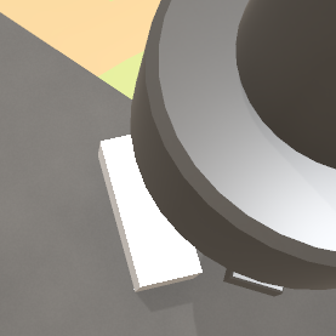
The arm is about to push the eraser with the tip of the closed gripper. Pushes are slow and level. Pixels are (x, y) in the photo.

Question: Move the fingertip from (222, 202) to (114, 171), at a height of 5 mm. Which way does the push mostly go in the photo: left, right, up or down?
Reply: left

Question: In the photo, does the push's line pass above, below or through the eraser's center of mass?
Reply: Above it

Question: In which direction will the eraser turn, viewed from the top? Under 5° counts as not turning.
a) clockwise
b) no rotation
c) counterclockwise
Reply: c
